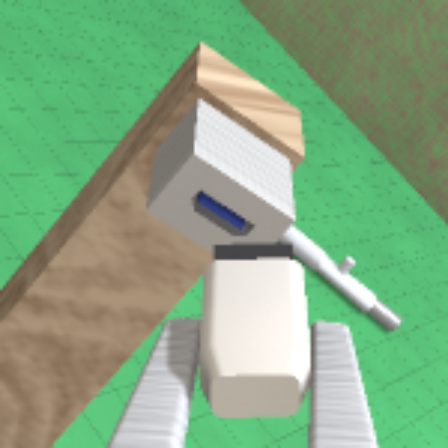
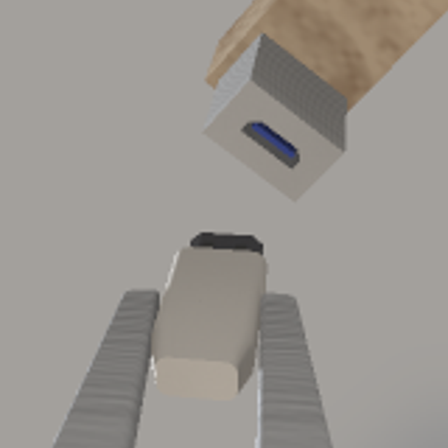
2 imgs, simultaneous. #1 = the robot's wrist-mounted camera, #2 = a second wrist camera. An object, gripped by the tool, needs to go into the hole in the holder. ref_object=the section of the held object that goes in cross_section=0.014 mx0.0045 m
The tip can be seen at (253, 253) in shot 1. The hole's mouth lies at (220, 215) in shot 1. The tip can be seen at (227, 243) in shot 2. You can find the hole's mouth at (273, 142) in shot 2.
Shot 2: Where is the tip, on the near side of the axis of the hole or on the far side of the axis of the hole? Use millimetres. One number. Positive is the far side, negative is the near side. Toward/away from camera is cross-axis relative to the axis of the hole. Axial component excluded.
9

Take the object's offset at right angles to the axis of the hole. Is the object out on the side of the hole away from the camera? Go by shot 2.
Yes

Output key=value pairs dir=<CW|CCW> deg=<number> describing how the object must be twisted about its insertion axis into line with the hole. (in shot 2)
dir=CW deg=38

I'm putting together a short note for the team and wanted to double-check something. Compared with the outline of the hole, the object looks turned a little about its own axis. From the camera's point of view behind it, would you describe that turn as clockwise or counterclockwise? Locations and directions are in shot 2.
Counterclockwise

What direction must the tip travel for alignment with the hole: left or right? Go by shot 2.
right

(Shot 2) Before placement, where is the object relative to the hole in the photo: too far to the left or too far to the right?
It's too far to the left.

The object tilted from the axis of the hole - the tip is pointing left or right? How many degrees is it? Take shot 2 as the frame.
0°
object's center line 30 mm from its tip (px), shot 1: (254, 359)
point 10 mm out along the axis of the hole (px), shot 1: (220, 241)
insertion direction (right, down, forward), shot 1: [-0.05, -0.41, 0.91]
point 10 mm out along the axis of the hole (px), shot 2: (269, 165)
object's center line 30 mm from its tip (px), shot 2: (204, 344)
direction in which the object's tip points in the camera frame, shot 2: [0.11, -0.41, 0.91]
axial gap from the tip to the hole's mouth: 27 mm
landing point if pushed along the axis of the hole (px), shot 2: (243, 173)
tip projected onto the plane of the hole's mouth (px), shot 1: (251, 181)
